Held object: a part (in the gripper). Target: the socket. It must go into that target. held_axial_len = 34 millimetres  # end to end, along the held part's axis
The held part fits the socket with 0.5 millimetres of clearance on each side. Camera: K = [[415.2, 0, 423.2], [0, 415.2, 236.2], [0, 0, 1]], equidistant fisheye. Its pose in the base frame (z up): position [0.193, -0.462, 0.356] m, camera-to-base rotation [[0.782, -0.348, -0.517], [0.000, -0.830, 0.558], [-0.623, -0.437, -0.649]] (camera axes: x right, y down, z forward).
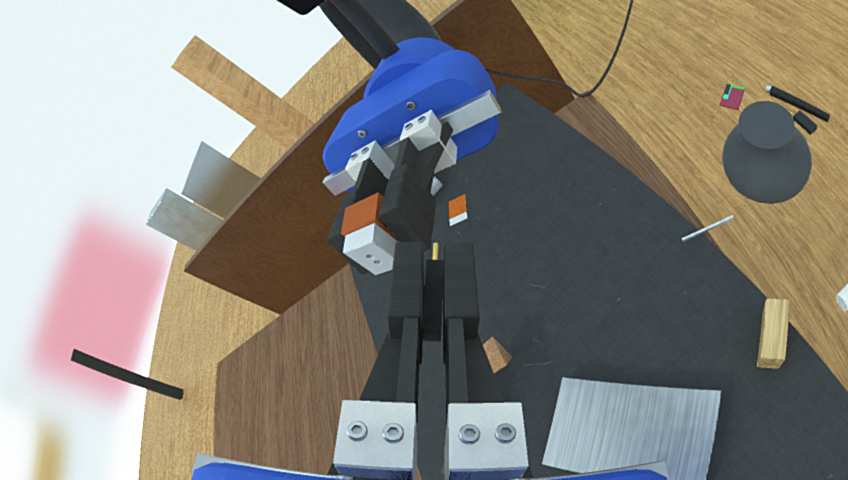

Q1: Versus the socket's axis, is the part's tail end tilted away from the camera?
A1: Yes
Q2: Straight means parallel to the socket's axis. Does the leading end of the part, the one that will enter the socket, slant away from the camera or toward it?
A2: toward
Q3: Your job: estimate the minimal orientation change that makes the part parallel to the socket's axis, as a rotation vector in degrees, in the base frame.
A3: [-1, 0, 3]
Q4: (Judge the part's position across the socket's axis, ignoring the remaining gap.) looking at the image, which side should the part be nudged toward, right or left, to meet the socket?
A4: left
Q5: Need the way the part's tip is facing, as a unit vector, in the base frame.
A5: [0.05, 1.00, -0.02]
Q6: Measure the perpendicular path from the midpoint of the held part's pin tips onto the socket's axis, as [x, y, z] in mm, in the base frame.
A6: [-30.7, 0.0, 1.3]
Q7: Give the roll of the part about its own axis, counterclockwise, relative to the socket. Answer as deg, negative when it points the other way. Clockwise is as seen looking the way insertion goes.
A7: -33
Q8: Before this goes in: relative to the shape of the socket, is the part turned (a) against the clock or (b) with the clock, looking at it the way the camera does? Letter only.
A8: b
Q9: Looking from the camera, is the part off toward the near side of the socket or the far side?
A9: Near side
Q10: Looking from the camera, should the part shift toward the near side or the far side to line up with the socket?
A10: Far side
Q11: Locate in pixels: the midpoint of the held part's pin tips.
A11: (435, 247)
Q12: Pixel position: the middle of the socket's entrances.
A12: (374, 259)
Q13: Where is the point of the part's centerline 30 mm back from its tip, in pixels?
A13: (432, 325)
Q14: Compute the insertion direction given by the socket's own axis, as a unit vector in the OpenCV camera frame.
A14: [0.02, -0.81, 0.58]
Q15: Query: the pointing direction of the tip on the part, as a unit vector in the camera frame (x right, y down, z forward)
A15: [0.05, -0.84, 0.54]
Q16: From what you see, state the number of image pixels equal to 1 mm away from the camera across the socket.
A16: 1.3
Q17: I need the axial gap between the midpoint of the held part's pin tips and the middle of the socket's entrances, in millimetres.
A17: 6 mm
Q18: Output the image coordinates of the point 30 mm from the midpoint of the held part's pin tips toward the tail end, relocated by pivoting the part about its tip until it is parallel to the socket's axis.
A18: (435, 323)
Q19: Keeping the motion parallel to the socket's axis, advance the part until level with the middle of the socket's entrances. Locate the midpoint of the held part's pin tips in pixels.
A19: (435, 234)
